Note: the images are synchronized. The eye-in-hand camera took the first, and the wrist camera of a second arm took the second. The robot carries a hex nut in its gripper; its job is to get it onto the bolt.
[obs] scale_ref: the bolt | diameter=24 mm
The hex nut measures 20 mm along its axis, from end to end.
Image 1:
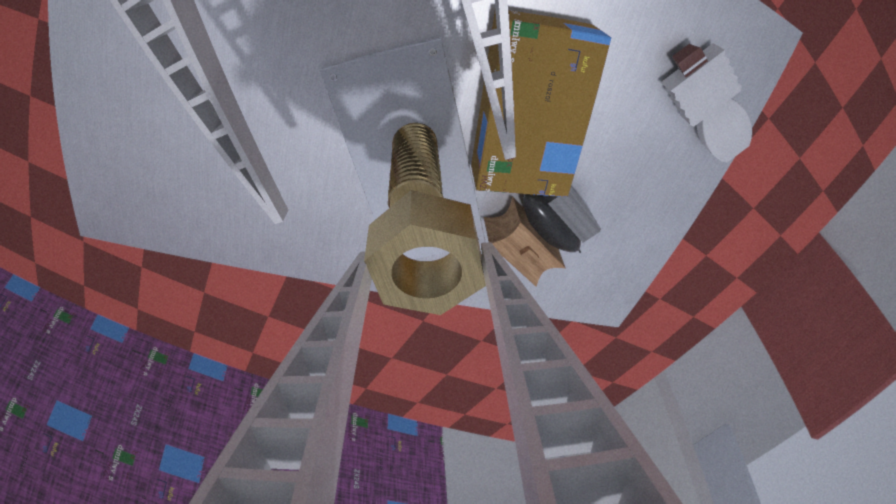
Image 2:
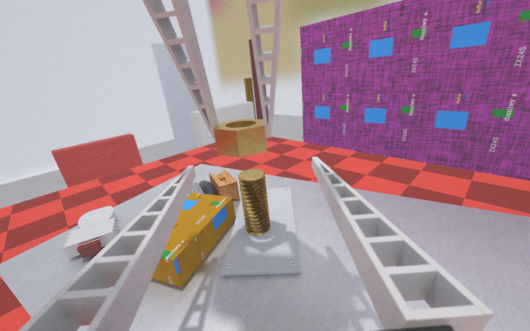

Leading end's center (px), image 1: (426, 237)
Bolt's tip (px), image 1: (415, 204)
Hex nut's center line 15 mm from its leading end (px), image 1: (426, 263)
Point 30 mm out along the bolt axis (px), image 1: (416, 250)
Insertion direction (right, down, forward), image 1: [-0.07, -0.66, 0.75]
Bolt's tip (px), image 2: (251, 173)
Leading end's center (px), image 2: (243, 148)
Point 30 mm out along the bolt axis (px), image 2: (247, 140)
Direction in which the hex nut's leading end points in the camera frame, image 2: [0.08, 0.92, 0.38]
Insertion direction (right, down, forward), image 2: [0.09, 0.92, 0.38]
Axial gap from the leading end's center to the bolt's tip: 23.0 mm
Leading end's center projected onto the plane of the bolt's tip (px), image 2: (247, 173)
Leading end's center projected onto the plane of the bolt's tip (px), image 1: (424, 202)

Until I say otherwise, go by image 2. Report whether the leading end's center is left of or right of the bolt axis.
Left
